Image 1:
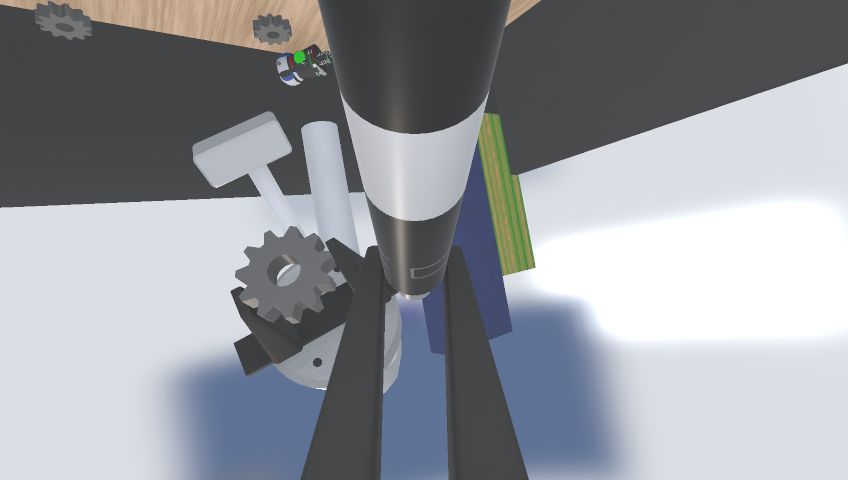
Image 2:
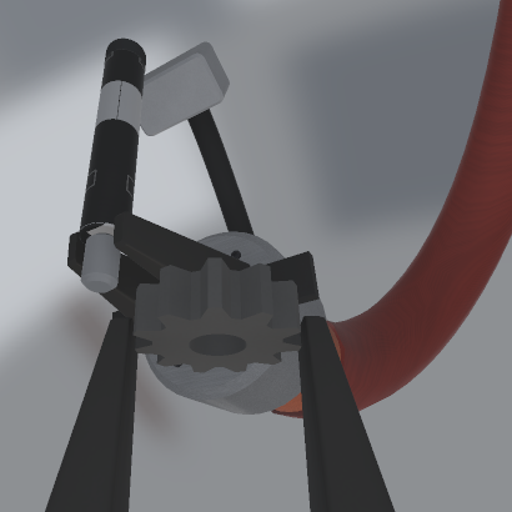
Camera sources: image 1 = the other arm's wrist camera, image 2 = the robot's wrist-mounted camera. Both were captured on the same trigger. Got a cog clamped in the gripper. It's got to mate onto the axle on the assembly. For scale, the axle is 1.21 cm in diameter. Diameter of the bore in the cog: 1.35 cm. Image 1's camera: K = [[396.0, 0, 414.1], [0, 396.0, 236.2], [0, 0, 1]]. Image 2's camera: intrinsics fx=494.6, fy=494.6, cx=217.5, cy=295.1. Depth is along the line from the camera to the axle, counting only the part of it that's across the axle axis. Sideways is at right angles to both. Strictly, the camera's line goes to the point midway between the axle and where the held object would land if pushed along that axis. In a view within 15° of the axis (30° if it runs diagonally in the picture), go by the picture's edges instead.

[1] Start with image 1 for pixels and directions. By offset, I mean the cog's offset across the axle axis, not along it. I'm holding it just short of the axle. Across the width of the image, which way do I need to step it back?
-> To the right.

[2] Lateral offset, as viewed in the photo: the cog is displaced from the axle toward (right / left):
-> Left

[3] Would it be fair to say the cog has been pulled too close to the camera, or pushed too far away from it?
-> pushed

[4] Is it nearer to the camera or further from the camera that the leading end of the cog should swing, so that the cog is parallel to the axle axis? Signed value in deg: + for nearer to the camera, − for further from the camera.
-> 2

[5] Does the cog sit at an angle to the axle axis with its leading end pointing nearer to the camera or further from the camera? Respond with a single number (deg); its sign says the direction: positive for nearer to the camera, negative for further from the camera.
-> -2
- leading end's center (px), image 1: (283, 270)
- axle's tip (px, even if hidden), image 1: (414, 283)
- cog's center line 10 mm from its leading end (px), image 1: (291, 277)
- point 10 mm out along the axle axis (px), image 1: (414, 291)
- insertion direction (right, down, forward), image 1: [0.00, -0.37, -0.93]
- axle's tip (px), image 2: (98, 287)
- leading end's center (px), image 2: (217, 300)
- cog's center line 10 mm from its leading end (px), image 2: (217, 339)
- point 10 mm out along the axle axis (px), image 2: (95, 313)
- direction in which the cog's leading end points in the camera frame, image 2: [-0.01, -0.89, 0.46]
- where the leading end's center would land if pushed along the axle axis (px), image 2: (216, 214)
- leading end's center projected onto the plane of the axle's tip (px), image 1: (260, 247)

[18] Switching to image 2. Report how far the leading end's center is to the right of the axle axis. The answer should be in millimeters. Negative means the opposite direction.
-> 33

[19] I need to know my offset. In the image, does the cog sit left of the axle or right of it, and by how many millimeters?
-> Right of it, 33 mm
